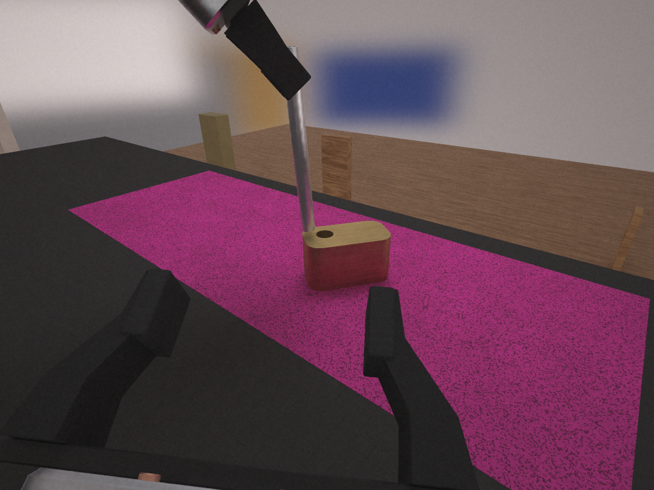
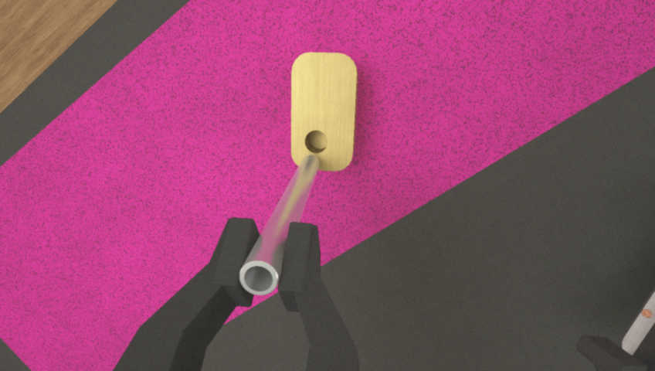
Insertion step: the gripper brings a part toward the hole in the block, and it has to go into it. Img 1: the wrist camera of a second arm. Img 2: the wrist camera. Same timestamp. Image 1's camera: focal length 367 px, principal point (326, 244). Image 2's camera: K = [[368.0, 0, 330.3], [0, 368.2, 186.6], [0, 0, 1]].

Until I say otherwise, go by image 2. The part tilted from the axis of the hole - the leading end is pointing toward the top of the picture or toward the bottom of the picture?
up
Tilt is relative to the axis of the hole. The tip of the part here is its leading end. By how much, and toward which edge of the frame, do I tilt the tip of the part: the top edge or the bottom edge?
3° toward the bottom edge
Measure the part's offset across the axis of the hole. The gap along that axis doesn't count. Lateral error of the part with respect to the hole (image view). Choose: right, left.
Left
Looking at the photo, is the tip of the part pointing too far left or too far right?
It's pointing too far left.
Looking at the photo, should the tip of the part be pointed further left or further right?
It should be pointed further right.
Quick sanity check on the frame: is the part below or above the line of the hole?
Below
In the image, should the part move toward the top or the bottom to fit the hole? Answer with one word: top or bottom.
top
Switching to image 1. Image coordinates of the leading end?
(308, 228)
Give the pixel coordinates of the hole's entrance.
(324, 234)
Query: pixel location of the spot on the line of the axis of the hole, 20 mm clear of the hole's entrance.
(324, 213)
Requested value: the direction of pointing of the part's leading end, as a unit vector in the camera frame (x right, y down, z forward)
[0.07, 0.85, 0.51]
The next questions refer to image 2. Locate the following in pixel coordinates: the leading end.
(310, 163)
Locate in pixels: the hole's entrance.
(316, 141)
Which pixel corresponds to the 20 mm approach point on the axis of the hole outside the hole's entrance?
(311, 146)
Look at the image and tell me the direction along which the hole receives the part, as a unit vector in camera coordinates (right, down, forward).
[0.10, -0.25, 0.96]
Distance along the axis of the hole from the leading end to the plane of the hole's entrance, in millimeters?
5.6 mm
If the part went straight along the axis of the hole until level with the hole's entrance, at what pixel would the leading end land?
(311, 162)
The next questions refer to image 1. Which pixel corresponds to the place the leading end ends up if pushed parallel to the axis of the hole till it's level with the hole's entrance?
(308, 234)
